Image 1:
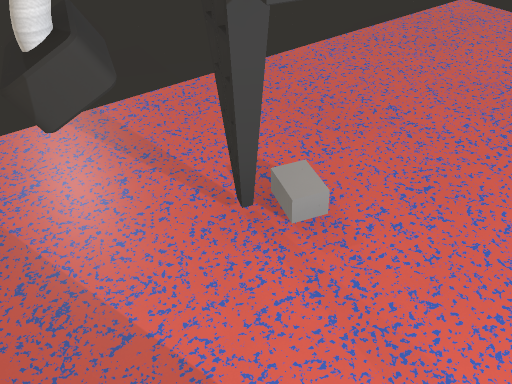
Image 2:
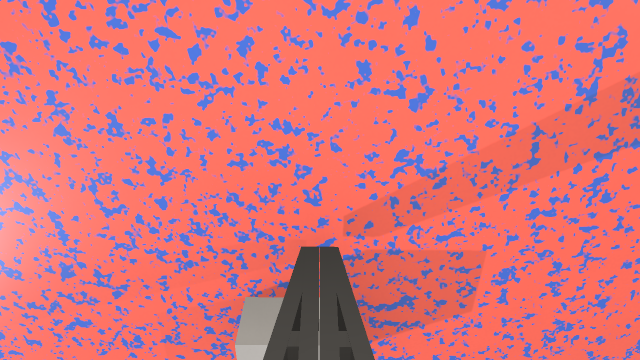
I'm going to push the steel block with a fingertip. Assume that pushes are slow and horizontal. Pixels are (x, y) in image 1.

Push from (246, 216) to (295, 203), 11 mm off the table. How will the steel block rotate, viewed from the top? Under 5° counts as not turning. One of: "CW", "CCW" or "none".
CCW
